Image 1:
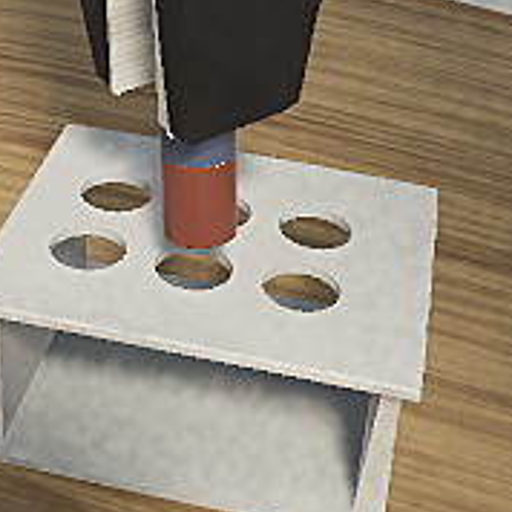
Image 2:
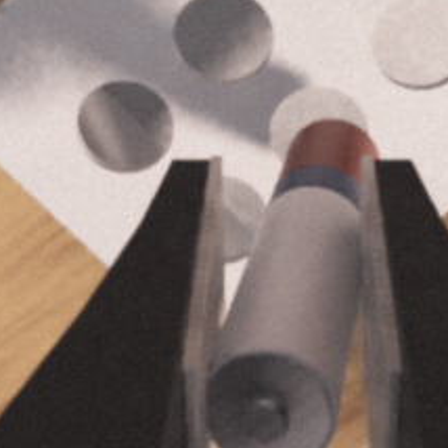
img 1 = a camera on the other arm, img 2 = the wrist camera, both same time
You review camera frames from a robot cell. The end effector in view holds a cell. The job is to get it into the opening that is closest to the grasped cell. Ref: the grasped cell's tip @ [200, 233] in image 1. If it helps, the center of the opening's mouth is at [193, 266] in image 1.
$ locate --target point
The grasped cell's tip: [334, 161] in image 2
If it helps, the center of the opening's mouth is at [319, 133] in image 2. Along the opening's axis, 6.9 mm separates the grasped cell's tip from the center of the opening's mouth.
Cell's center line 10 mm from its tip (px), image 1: [198, 169]
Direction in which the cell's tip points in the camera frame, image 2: [0.15, -0.23, 0.96]
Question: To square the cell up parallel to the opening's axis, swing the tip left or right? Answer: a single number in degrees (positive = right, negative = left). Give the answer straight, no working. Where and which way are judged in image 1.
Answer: -6
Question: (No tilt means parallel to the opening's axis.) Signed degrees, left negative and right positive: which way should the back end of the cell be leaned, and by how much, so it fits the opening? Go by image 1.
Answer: +6°
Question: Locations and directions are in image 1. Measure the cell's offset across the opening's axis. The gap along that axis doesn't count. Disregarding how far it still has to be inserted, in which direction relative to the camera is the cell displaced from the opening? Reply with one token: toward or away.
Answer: toward
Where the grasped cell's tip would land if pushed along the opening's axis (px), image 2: [332, 136]
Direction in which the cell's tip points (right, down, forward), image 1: [0.07, 0.82, 0.57]
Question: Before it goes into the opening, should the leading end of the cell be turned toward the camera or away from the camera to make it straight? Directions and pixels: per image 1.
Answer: away
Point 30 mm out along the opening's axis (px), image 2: [326, 261]
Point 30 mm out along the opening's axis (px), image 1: [208, 83]
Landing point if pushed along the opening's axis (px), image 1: [196, 272]
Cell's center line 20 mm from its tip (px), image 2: [310, 250]
